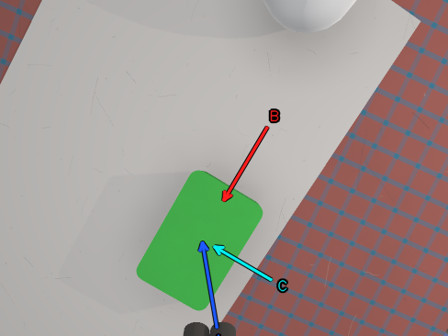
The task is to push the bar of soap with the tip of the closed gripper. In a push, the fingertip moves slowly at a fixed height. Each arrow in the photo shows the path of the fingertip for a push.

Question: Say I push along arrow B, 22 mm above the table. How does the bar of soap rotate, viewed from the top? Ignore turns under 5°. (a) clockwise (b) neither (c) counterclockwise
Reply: b
